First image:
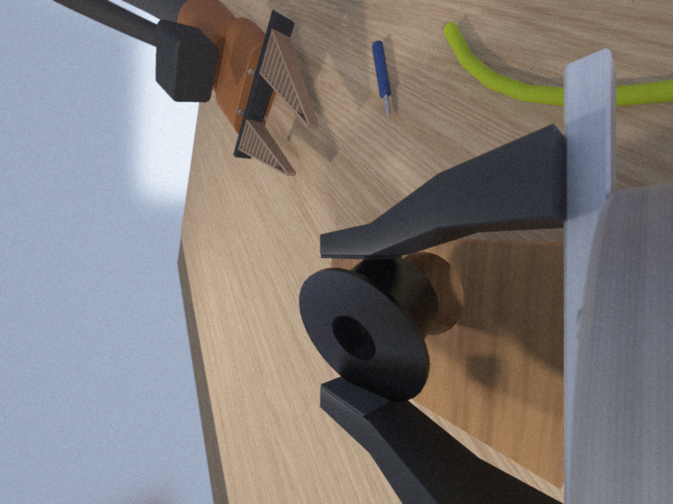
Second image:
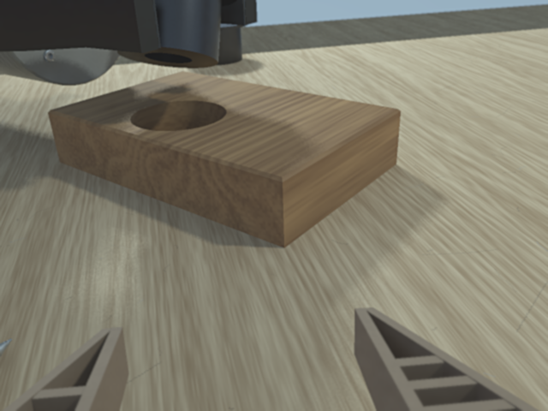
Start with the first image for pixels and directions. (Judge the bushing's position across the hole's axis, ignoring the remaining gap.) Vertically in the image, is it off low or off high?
High

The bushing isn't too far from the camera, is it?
No, it isn't.

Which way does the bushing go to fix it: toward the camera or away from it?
Away from the camera, 1 mm.

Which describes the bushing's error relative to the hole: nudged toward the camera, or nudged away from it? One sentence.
It's nudged toward the camera.

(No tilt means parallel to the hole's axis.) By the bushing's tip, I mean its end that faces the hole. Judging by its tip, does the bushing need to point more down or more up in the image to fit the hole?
down

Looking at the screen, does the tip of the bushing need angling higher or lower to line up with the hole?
Lower

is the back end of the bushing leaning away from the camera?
no

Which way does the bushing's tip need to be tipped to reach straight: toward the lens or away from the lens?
Toward the lens, by 2°.

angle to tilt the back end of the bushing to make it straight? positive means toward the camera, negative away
-2°
